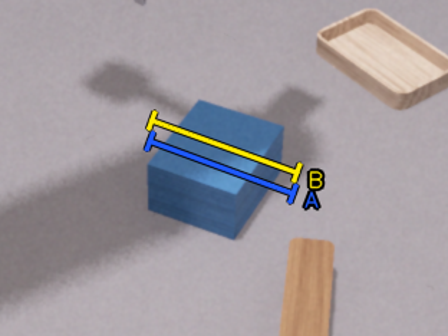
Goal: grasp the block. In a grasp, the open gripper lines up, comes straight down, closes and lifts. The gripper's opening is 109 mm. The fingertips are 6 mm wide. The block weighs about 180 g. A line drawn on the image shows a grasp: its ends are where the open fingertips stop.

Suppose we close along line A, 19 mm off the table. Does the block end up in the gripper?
Yes.
